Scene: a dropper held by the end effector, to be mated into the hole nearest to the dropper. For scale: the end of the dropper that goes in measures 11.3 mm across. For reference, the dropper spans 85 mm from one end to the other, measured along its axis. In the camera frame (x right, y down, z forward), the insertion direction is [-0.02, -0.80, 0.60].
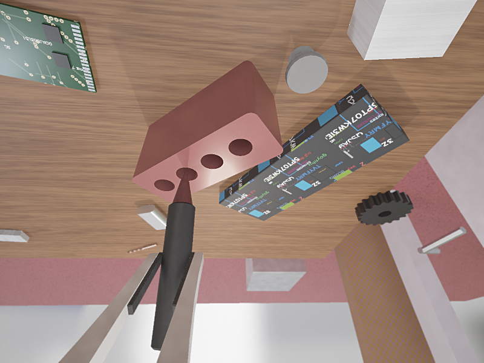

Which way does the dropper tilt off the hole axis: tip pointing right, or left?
left
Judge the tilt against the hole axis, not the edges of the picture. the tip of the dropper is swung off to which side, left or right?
left
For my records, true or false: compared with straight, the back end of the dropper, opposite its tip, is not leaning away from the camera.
False
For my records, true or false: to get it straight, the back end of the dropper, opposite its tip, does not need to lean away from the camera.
True
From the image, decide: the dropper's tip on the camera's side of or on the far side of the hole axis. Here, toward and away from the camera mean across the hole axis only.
camera's side
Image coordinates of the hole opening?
x=186, y=174
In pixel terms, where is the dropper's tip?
x=185, y=172
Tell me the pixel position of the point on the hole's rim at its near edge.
x=187, y=167
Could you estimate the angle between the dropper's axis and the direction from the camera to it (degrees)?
63
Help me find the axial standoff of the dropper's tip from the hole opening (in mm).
1.5
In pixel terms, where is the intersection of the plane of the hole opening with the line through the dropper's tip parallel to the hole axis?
x=186, y=170
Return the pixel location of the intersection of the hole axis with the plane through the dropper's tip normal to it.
x=186, y=176
